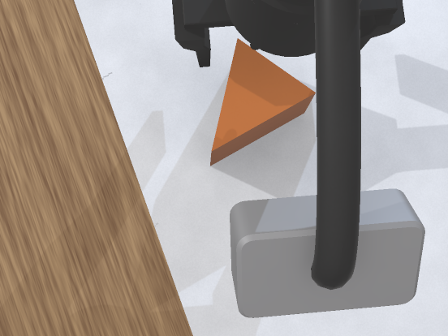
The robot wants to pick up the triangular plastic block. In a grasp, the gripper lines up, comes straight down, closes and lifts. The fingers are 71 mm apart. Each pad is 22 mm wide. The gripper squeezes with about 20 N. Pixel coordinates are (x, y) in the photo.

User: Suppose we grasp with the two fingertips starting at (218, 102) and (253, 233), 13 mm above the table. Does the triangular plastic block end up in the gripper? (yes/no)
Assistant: no
